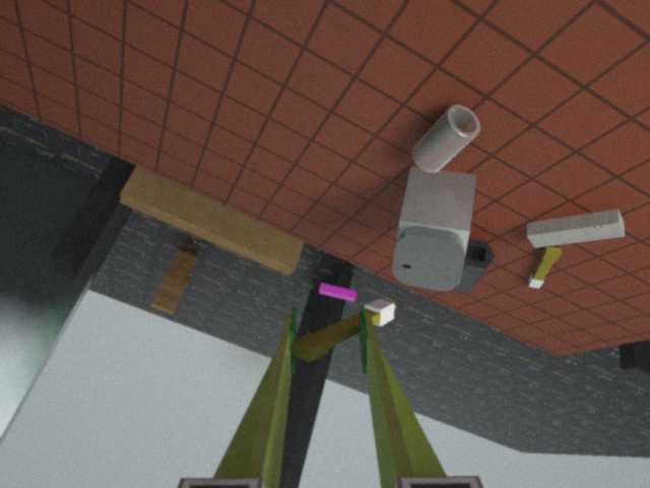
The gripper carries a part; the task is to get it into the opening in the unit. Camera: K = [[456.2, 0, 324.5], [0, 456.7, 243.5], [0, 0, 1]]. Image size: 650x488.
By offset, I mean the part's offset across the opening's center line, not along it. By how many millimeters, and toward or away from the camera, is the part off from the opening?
1.3 mm toward the camera.
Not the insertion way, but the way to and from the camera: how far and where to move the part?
1.3 mm farther from the camera
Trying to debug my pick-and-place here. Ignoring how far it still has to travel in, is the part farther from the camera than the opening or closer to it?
Closer
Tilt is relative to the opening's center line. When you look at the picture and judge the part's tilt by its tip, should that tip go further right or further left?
The tip should go further left.
